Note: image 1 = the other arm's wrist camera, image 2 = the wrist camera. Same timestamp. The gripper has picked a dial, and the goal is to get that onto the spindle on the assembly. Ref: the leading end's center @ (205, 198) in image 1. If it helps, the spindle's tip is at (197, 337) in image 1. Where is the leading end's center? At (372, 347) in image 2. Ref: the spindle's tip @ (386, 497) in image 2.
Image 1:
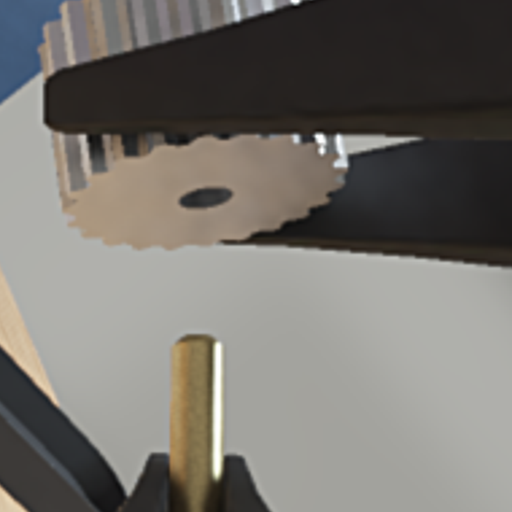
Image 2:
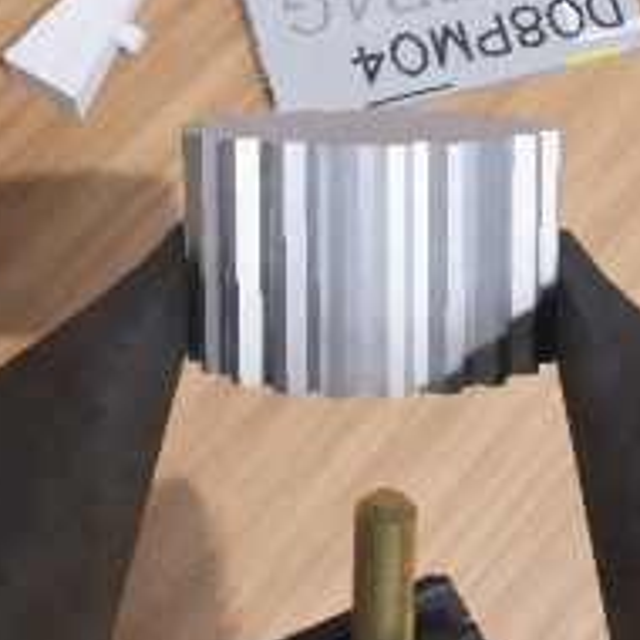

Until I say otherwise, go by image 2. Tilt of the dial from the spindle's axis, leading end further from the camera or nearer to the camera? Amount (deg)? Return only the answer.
9° nearer
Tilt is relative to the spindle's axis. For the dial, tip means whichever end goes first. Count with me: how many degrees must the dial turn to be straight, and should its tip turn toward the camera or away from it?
9 degrees, away from the camera.
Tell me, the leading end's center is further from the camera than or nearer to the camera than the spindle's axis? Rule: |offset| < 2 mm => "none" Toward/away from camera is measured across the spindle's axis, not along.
none
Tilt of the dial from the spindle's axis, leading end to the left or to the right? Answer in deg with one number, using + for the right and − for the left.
+2
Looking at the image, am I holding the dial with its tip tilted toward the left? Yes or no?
No
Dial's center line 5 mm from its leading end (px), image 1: (198, 151)
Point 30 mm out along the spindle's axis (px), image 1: (201, 56)
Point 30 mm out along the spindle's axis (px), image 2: (400, 145)
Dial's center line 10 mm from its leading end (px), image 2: (372, 220)
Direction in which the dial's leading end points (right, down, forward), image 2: [0.00, 0.99, 0.17]
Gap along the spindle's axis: 13.9 mm
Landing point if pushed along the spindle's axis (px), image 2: (367, 503)
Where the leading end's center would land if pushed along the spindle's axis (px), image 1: (204, 333)
